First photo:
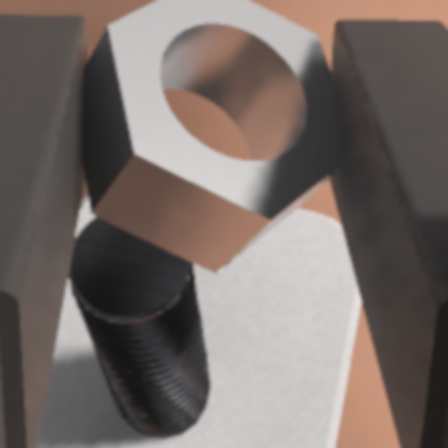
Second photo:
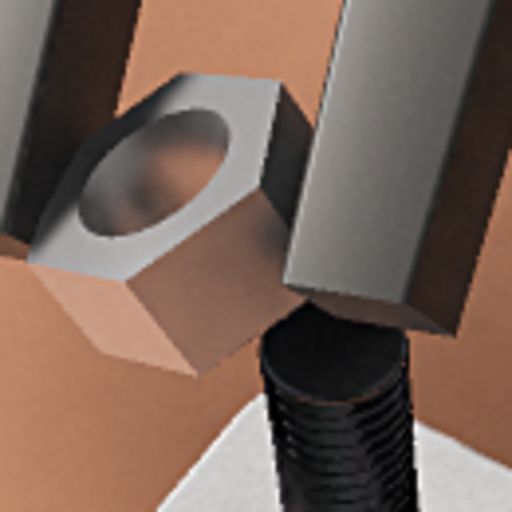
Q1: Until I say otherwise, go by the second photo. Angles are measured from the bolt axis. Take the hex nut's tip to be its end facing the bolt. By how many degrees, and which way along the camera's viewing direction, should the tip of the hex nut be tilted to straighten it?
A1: 12° away from the camera

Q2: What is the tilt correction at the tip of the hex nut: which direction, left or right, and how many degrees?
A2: Left, 24°

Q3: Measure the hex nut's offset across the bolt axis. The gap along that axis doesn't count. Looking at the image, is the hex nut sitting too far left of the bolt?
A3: Yes

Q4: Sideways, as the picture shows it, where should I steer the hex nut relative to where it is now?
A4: Further right

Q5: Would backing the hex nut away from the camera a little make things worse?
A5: No

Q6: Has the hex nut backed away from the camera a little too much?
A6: No
